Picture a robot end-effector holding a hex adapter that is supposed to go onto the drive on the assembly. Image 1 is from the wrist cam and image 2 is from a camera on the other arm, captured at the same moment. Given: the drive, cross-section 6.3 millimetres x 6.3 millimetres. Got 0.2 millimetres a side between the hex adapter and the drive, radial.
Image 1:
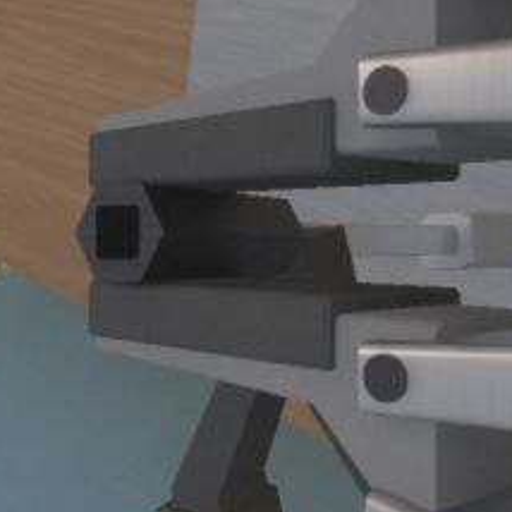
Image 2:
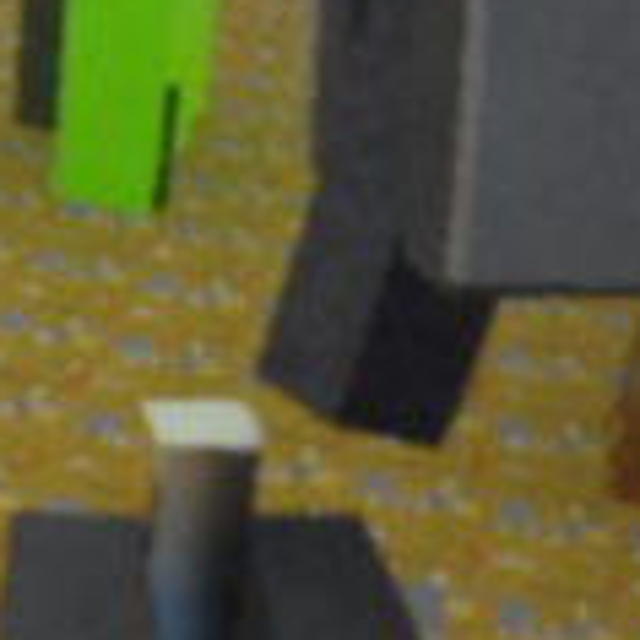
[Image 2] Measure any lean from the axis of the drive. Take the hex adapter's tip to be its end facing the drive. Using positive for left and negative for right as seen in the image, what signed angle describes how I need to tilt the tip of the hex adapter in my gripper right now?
-10.5°
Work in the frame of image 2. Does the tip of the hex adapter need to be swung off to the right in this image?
Yes.
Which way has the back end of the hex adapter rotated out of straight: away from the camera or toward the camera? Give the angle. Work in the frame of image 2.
Away from the camera, 3.9°
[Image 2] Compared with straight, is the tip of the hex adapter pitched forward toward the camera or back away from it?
The tip is pitched forward toward the camera.
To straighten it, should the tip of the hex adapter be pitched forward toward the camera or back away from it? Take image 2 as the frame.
The tip should be pitched back away from the camera.
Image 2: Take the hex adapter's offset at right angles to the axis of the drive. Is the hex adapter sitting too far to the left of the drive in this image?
No
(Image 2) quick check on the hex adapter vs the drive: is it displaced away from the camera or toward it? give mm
away from the camera, 3.4 mm
